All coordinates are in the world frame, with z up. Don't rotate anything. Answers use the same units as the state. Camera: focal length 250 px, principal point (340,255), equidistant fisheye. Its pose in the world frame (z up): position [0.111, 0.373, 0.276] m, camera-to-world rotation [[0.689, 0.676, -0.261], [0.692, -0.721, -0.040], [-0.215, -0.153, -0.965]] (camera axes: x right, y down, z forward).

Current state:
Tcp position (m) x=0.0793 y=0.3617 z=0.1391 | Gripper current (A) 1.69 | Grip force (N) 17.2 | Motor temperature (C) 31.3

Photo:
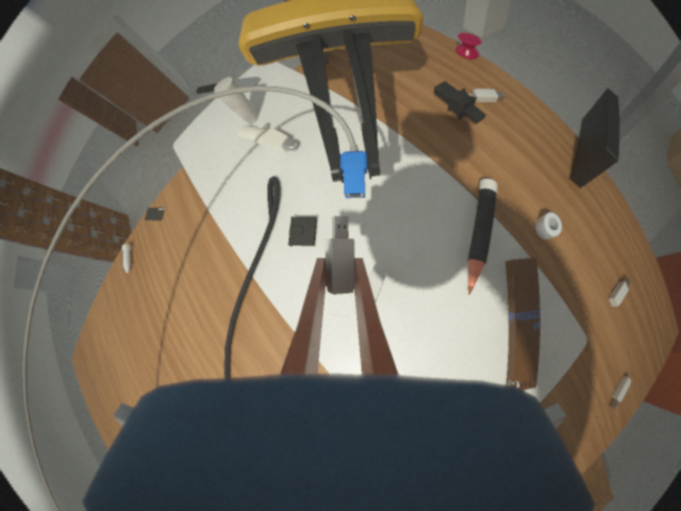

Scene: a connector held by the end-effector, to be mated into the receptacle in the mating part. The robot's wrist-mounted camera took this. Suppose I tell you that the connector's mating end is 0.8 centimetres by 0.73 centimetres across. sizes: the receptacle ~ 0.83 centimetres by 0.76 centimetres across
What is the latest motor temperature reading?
31.3 C
